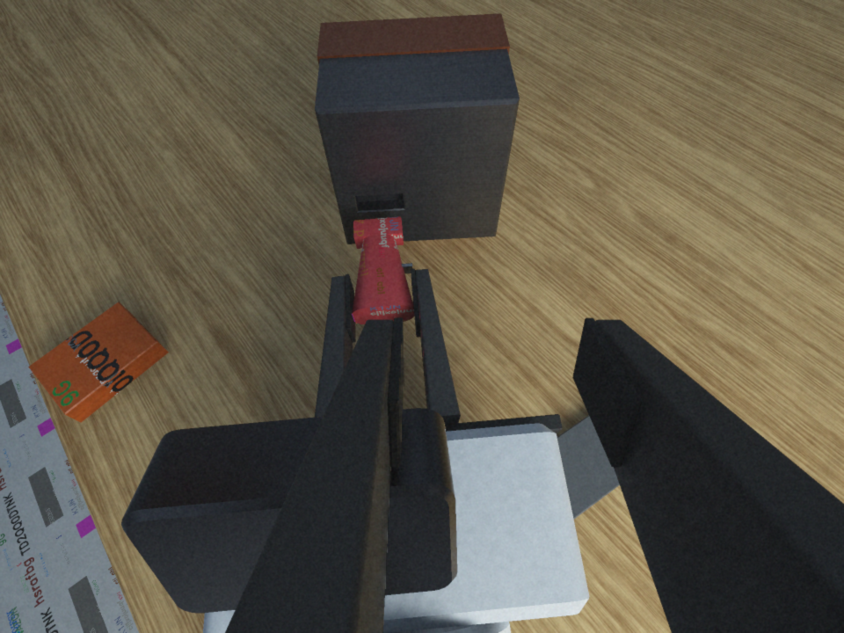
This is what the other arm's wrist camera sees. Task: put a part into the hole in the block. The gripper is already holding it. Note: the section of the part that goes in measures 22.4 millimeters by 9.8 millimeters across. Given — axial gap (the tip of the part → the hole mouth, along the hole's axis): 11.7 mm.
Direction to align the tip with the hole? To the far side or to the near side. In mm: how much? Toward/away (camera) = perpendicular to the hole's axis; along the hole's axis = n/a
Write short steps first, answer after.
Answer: Tip at (378, 224), hole at (380, 203)
Gap along the axis ≈ 11.7 mm
Pushed straight in, it lands at (378, 206)
Its miss has a component of 3.1 px to the far side
Scale that way ≈ 1.46 px/mm
Offset = 3.1 / 1.46 = 2.1 mm
Answer: 2.1 mm to the near side
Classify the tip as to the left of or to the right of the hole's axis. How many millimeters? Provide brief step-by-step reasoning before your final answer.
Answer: Tip at (378, 224), hole at (380, 203)
Gap along the axis ≈ 11.7 mm
Pushed straight in, it lands at (378, 206)
Its miss has a component of 1.8 px left
Scale that way ≈ 2.06 px/mm
Offset = 1.8 / 2.06 = 0.9 mm
Answer: 0.9 mm left
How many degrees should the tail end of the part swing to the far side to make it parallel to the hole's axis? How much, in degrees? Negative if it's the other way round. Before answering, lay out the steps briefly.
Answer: Tip at (378, 224)
30 mm back along its center line: (381, 279)
If it were straight, that would be at (378, 275)
The difference has a component of 4.2 px to the far side
At about 1.3 px/mm, that's 4.2 / 1.3 = 3.2 mm
Its tail end leans asin(3.2 / 30) = 6° that way, so its tip points to the near side
Answer: -6
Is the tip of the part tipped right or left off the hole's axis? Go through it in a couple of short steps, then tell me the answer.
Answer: Tip at (378, 224)
30 mm back along its center line: (381, 279)
If it were straight, that would be at (378, 275)
The difference has a component of 3.1 px right
At about 2.24 px/mm, that's 3.1 / 2.24 = 1.4 mm
Its tail end leans asin(1.4 / 30) = 3° that way, so its tip points left
Answer: Left
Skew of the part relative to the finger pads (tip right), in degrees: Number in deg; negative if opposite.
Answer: 0
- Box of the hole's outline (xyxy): [355, 194, 403, 211]
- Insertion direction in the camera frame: [-0.05, -0.85, 0.52]
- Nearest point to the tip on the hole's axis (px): (380, 221)
